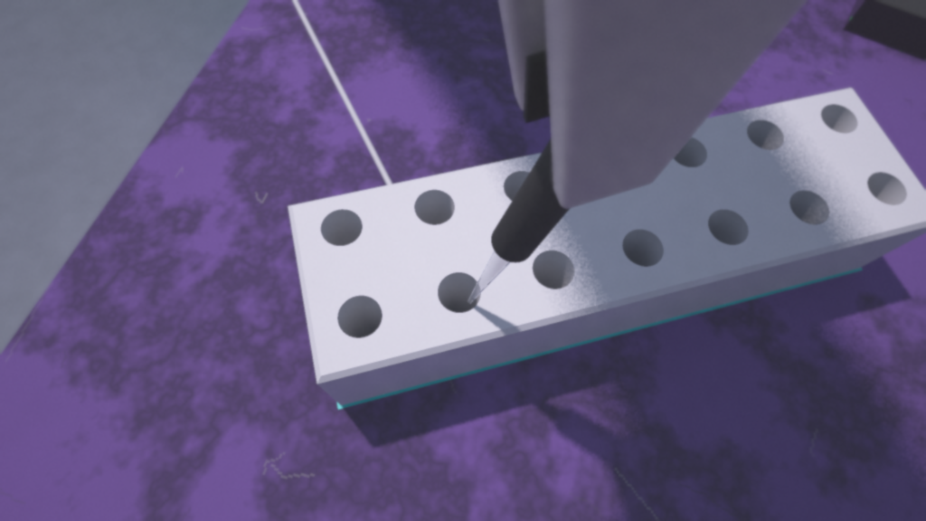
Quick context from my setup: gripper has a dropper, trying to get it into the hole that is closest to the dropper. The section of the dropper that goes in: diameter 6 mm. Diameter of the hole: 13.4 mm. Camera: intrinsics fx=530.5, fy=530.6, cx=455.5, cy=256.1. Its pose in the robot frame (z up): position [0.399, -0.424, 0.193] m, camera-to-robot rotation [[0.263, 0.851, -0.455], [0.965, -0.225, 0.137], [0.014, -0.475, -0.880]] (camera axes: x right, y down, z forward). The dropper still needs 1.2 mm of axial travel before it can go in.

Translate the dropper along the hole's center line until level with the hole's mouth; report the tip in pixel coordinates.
[469, 302]

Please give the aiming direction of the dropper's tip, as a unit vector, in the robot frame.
[-0.12, -0.17, -0.98]

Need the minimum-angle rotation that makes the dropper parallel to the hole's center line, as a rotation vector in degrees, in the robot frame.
[10, -3, -1]

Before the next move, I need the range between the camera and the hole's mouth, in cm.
16.4 cm

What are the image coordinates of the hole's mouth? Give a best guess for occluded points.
[459, 292]

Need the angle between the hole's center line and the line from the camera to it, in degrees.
20°

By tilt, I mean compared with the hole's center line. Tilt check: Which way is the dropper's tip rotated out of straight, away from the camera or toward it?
The tip is rotated 2° toward the camera.

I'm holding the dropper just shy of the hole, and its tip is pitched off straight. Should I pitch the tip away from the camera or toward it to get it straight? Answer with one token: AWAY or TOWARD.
AWAY

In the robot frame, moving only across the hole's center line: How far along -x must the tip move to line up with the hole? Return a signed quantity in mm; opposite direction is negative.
4.0

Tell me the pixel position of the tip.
[469, 301]

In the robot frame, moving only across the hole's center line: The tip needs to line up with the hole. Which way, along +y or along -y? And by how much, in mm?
-y, 2.2 mm

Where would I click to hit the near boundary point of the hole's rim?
[456, 312]

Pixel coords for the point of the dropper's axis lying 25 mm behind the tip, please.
[492, 270]

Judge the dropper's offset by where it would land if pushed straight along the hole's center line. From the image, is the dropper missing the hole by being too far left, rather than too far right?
No

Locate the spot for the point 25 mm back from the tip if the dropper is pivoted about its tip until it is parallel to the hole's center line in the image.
[475, 269]

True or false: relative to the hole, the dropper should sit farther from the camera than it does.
True

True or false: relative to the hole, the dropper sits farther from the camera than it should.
False

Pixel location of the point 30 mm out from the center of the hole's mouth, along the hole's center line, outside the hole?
[463, 252]
